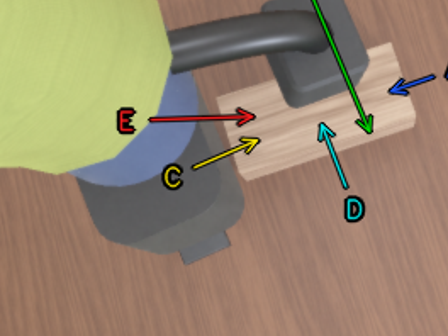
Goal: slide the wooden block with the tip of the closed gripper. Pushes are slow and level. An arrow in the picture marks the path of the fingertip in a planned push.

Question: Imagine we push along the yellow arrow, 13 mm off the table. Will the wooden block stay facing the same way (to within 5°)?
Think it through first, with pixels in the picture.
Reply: The push goes from (194, 167) to (257, 140).
In the picture, it goes mostly right.
The center of mass is at (317, 112).
The push's line passes through the center of mass.
Pushing right, through the center of mass, slides it with almost no turn.
Answer: Yes.
